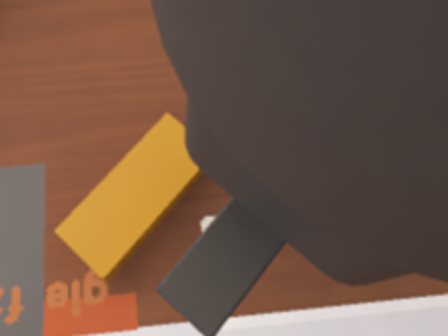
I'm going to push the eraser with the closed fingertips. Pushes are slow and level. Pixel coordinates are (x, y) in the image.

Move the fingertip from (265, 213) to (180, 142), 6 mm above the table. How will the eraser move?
It slides, and turns counterclockwise by about 25° (seen from above).
